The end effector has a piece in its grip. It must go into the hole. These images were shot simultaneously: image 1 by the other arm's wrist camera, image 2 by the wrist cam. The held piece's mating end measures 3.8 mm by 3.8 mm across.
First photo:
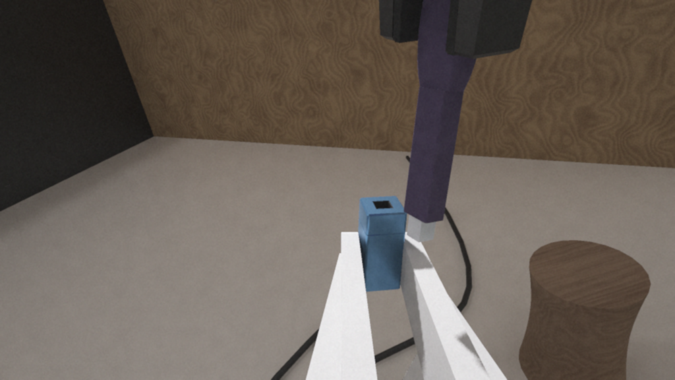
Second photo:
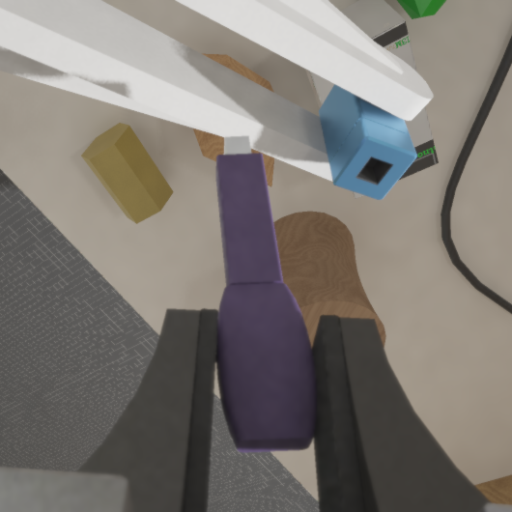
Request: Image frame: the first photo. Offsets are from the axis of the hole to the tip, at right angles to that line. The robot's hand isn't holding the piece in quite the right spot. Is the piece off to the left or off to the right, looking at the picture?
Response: It's off to the right.

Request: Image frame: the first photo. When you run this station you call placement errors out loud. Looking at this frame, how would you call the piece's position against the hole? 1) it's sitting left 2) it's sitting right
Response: 2

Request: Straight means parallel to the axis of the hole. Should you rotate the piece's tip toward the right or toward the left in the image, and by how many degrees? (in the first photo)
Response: Toward the right, 1.9°

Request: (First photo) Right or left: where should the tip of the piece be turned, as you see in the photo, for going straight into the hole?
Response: right

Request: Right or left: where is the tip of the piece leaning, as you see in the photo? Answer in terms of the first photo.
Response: left

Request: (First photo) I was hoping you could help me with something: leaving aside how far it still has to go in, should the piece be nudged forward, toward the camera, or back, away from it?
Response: back

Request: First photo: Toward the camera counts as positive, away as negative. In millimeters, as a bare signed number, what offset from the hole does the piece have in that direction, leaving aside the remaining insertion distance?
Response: 24.8

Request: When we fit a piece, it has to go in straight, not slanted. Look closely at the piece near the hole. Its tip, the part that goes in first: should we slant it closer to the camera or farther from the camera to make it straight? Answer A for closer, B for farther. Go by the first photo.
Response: B

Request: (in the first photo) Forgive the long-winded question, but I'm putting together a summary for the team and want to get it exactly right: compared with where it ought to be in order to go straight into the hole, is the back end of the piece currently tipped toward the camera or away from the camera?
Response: Away

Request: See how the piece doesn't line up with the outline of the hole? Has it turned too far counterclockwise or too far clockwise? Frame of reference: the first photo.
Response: counterclockwise
